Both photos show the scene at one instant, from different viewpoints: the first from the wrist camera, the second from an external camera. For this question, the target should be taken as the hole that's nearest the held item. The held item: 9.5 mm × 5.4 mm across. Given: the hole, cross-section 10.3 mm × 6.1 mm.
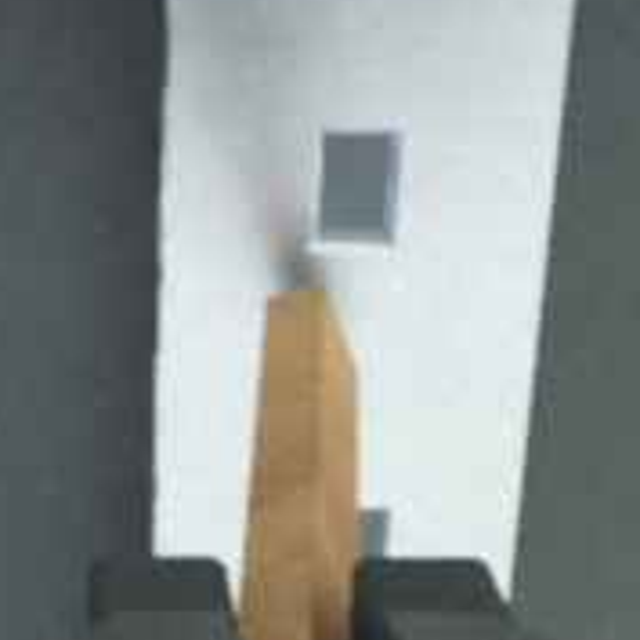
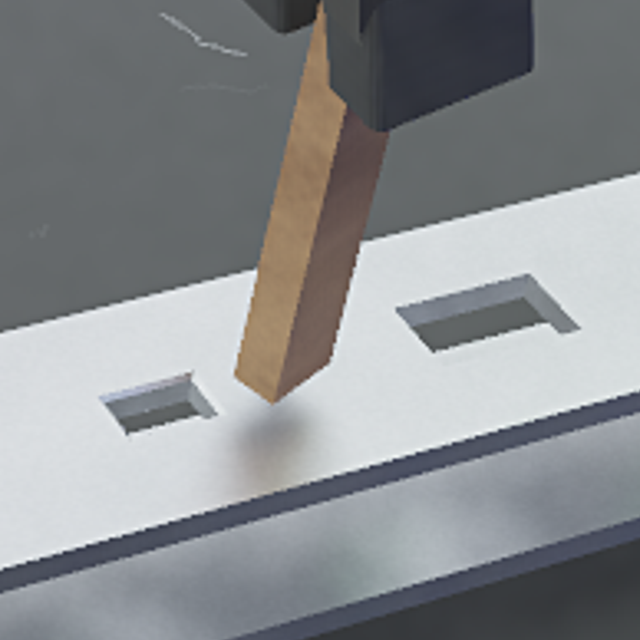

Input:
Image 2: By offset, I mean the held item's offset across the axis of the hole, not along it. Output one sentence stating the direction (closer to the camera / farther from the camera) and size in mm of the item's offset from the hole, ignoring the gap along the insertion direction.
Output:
The item is 4 mm farther from the camera.
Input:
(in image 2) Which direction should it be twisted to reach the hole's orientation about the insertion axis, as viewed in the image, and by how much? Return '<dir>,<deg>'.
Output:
clockwise,22
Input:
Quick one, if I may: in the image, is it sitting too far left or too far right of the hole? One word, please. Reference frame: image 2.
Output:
right
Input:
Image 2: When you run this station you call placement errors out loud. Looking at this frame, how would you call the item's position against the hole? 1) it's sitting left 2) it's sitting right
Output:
2
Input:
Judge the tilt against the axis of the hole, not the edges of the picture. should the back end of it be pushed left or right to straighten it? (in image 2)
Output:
left
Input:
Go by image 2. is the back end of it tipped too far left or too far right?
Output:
right
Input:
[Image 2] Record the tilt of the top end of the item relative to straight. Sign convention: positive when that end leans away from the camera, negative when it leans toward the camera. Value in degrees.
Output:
-4°
